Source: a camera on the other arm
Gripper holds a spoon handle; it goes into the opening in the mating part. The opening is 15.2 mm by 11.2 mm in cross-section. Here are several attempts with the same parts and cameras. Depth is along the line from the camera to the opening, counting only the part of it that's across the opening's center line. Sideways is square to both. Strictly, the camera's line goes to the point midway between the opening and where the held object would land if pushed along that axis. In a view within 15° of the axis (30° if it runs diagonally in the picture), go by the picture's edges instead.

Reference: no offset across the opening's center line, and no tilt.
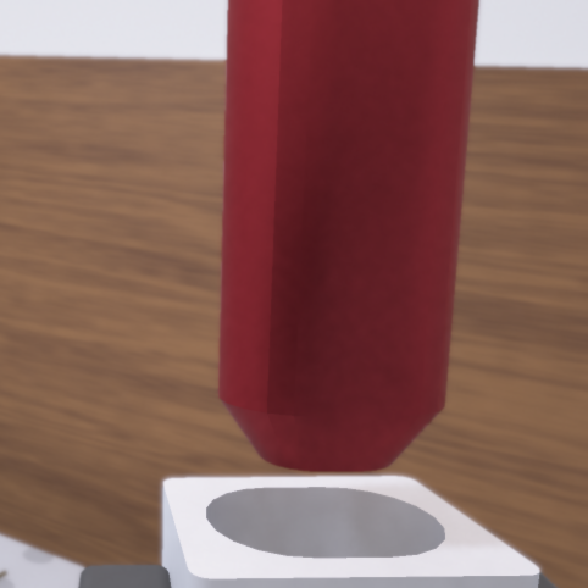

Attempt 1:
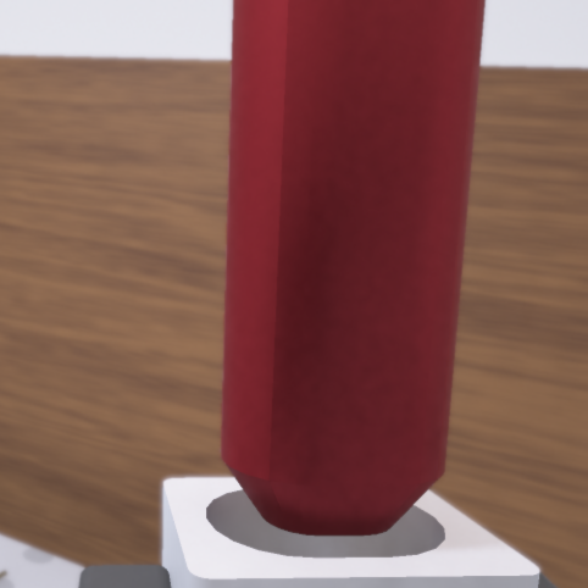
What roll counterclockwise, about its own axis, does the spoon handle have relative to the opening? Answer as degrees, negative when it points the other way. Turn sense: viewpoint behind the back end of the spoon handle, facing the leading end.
0
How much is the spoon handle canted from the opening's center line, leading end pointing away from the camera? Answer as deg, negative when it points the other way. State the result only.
0
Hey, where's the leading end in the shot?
[324, 516]
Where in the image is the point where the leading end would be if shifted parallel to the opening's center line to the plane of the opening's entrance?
[324, 518]

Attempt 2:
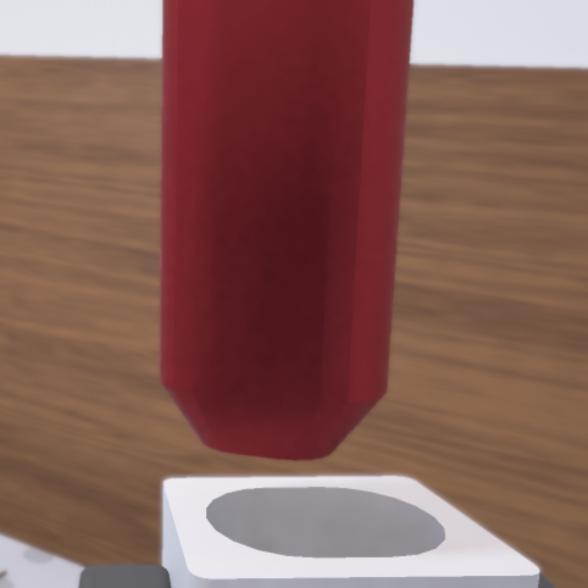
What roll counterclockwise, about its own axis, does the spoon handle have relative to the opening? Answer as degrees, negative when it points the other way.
-25
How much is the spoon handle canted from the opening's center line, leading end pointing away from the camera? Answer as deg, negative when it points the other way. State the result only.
0
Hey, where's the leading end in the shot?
[265, 443]
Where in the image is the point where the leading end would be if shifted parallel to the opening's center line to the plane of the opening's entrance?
[262, 520]

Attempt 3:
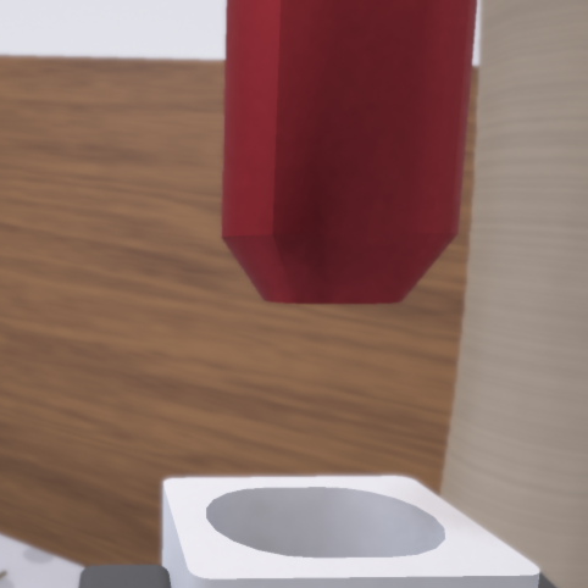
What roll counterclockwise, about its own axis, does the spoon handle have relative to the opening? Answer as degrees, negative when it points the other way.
0
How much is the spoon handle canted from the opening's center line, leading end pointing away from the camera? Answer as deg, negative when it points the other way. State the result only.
0
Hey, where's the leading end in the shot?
[330, 300]
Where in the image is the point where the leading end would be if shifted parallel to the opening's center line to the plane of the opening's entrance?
[319, 517]
